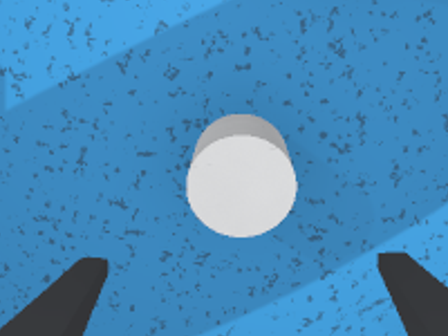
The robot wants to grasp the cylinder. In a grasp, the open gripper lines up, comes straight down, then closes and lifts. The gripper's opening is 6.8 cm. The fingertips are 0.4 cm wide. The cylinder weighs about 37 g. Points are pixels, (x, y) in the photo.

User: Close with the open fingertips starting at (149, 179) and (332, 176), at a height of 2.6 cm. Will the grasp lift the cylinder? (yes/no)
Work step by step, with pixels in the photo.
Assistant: Way in: clear.
The fingers overlap it by 0.9 cm from their tips.
Width at the pads: 3.8 cm
Once gripped, the pads press on it head-on.
Weight: about 37 g
Center of mass: (241, 172), 0.1 cm horizontally from the middle of where it's gripped
The pads can hold that.
Answer: yes
